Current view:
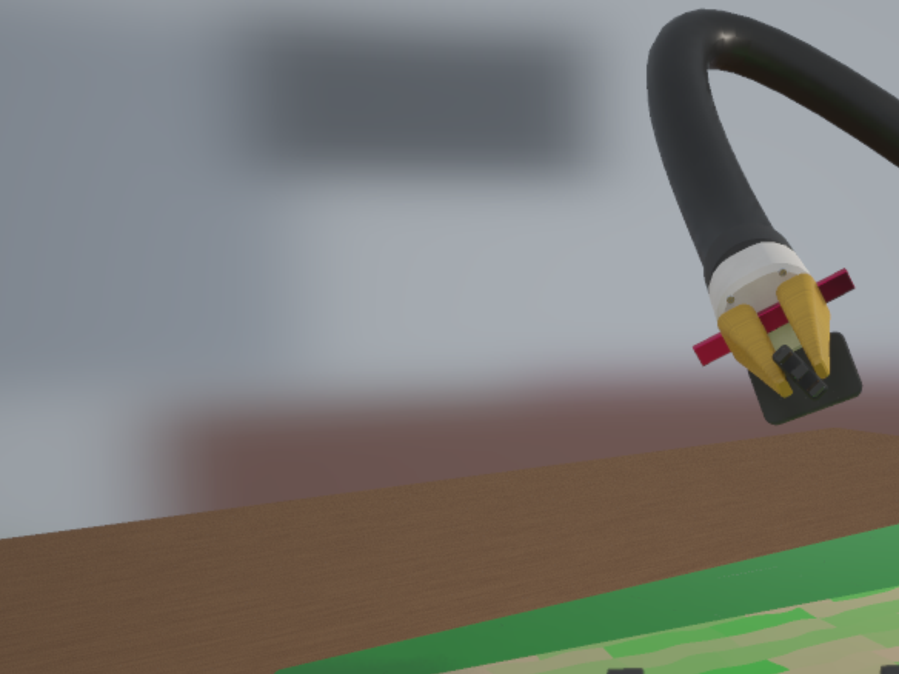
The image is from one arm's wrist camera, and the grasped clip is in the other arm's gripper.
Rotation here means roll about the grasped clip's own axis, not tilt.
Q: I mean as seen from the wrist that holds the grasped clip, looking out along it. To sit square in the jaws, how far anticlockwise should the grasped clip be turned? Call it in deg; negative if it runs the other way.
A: 17
